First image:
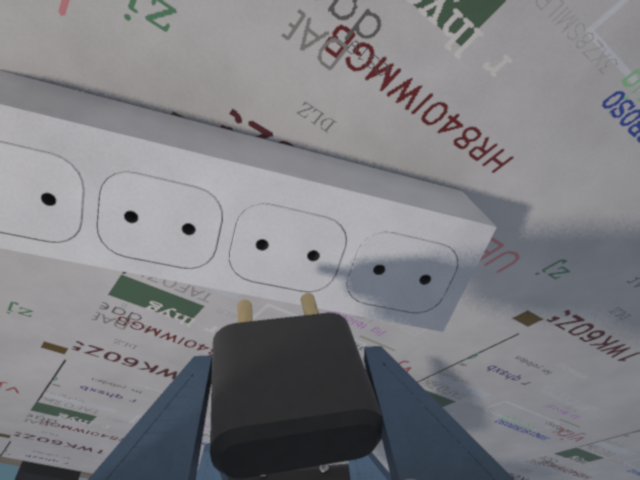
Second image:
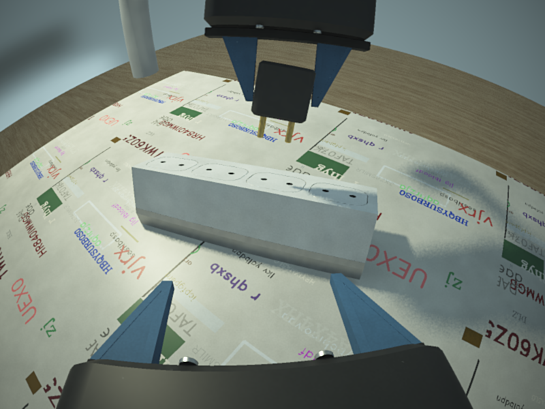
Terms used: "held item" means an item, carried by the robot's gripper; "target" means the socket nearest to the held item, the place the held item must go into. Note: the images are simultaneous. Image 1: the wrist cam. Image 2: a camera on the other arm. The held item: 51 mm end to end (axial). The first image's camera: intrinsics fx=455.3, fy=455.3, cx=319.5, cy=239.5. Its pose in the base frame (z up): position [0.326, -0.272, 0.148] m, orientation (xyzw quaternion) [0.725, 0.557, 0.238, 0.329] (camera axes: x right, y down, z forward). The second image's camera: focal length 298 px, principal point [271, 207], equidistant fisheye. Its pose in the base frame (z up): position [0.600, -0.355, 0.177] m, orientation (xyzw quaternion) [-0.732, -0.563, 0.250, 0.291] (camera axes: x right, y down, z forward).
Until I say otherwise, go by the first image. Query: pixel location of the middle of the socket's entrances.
[288, 250]
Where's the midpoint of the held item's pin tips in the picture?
[276, 301]
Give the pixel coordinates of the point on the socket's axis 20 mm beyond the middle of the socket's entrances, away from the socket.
[289, 280]
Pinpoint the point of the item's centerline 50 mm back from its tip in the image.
[300, 446]
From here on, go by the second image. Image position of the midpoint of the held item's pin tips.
[273, 139]
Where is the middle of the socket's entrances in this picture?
[276, 181]
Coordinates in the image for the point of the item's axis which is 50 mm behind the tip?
[287, 66]
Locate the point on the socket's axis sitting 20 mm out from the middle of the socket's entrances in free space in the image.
[279, 154]
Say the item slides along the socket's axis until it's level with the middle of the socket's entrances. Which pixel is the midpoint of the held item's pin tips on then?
[270, 181]
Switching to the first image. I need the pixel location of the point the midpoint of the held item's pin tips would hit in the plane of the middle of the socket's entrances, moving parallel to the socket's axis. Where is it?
[276, 252]
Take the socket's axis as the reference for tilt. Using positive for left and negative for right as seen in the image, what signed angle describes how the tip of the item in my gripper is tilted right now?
6°
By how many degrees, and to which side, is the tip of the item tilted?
6° to the left
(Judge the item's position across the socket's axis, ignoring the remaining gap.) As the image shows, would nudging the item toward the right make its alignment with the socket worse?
No
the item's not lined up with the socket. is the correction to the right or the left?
to the right
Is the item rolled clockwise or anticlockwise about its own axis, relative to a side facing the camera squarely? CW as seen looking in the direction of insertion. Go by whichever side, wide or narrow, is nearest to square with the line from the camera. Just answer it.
clockwise
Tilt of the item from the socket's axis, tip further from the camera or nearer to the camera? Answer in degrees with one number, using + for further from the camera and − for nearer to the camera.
-2
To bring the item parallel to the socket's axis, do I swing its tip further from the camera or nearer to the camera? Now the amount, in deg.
further, 2 deg
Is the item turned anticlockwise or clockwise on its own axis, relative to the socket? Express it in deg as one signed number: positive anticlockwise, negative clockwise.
16
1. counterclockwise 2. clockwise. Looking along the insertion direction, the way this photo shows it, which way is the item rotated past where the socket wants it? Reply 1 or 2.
1
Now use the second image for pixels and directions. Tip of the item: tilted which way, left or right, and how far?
6° to the left
